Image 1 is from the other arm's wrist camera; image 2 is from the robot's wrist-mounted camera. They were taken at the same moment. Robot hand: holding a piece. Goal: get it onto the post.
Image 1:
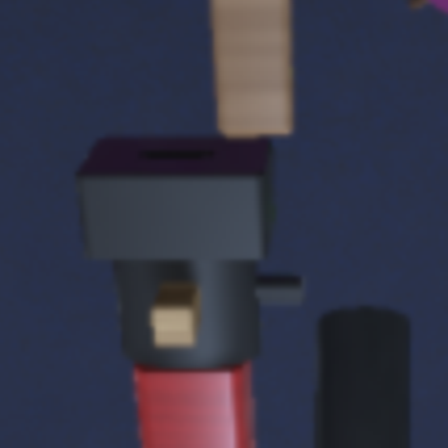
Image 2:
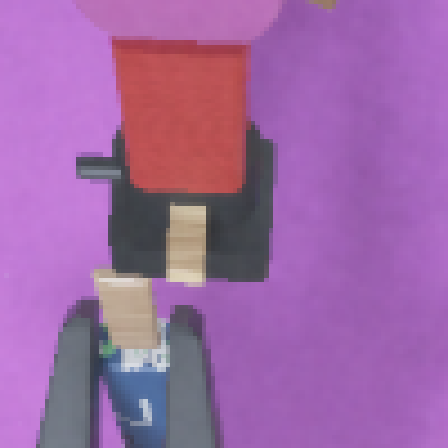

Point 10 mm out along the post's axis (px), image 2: (114, 241)
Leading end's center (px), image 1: (176, 154)
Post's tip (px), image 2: (121, 273)
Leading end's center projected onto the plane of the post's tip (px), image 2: (194, 234)
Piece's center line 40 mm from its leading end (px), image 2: (183, 31)
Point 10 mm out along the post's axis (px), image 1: (261, 242)
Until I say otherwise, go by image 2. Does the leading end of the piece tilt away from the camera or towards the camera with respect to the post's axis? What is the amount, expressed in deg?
Towards, 1°
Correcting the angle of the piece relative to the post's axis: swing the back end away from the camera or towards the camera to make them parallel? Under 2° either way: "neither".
neither
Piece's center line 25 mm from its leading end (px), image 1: (195, 393)
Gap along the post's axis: 3.0 mm
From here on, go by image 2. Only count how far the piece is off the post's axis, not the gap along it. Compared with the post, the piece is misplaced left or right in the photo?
Right
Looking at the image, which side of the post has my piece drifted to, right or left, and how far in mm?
Right, 9.0 mm
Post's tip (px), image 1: (256, 133)
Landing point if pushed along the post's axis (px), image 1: (174, 120)
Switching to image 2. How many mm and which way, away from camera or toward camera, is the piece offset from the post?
3.4 mm away from the camera.
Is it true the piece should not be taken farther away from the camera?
Yes
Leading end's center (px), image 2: (193, 224)
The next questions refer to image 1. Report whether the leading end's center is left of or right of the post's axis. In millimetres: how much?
Left, 7.5 mm
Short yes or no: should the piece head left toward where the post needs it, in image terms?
No
